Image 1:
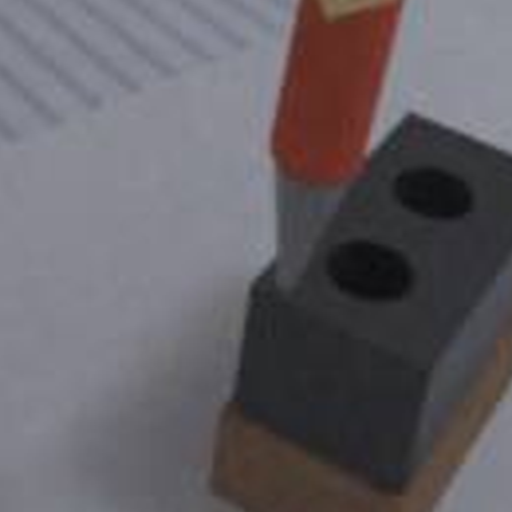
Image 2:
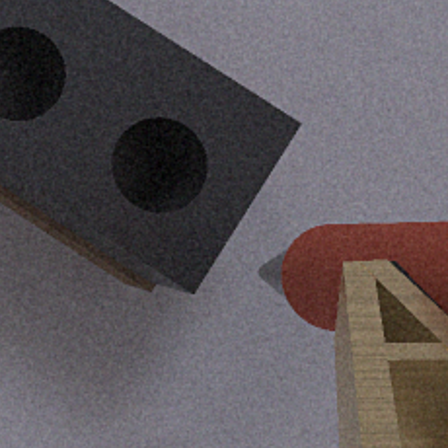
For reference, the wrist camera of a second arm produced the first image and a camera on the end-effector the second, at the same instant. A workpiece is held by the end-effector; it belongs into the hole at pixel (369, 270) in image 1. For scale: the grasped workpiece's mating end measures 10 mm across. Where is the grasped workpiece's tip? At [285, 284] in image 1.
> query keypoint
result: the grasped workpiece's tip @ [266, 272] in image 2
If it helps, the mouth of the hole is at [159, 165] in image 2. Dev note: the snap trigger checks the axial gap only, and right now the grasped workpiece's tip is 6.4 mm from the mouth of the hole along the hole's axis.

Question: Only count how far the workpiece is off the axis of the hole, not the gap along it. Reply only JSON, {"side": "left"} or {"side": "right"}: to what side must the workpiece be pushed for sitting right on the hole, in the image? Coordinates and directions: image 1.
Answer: {"side": "right"}
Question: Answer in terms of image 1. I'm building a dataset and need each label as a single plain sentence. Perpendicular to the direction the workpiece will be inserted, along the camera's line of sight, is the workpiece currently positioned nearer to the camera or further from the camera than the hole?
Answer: It is positioned nearer to the camera.
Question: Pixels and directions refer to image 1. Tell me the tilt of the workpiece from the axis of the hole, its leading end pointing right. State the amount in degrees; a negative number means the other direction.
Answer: -3
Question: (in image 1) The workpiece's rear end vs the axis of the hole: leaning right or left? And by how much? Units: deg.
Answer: right, 3°
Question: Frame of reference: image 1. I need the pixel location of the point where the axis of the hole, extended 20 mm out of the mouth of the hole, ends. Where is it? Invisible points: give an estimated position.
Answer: [394, 150]
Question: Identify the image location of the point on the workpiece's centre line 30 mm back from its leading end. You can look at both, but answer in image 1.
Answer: [330, 88]
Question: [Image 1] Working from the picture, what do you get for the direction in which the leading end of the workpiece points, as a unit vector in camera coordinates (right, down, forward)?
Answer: [-0.13, 0.86, 0.49]
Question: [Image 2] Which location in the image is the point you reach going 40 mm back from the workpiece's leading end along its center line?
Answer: [417, 283]
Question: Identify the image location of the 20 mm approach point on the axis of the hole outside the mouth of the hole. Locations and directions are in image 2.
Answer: [205, 163]
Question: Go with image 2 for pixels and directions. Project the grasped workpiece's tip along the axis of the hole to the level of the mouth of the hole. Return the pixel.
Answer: [249, 269]
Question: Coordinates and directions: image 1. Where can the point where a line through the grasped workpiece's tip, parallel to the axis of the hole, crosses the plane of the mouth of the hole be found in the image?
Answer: [279, 322]
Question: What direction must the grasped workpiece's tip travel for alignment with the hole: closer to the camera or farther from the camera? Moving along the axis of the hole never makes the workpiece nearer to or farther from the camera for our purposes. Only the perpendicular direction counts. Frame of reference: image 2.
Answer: closer
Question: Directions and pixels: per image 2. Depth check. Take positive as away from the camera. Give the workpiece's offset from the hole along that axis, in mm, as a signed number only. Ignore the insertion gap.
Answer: +12
